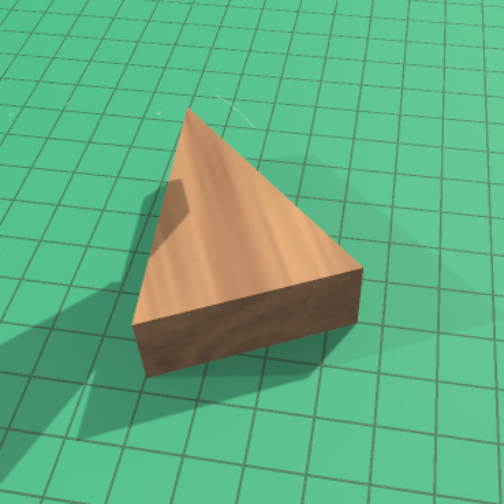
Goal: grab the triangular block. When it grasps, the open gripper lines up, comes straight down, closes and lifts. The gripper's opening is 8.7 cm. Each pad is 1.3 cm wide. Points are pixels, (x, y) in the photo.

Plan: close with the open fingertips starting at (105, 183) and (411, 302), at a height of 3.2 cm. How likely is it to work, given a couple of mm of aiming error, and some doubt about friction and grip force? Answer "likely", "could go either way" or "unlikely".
unlikely
